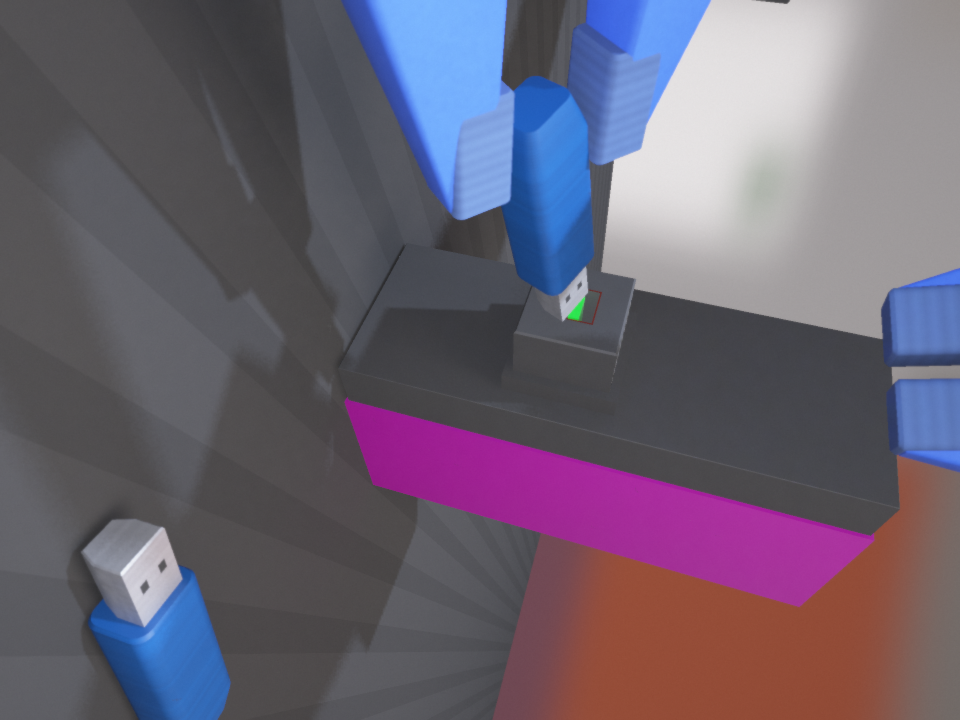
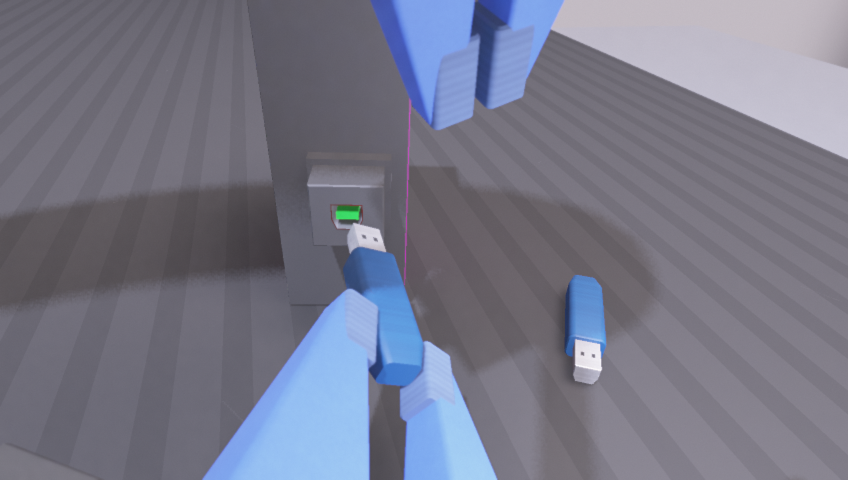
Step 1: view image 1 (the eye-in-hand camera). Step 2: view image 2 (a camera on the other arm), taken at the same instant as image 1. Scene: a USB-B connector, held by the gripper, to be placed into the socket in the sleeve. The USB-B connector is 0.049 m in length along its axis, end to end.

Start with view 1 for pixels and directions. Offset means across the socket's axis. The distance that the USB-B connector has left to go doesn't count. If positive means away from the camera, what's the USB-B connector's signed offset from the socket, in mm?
-4 mm
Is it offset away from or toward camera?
Toward
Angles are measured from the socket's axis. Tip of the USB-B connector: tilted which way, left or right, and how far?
7° to the right
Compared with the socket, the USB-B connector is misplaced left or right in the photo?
Left
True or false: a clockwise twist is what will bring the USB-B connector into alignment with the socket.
False
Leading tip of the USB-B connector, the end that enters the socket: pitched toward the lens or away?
Away
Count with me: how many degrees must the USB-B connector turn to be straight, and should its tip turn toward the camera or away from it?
12 degrees, toward the camera.
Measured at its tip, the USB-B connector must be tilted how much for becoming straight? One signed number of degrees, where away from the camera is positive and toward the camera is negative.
-12°
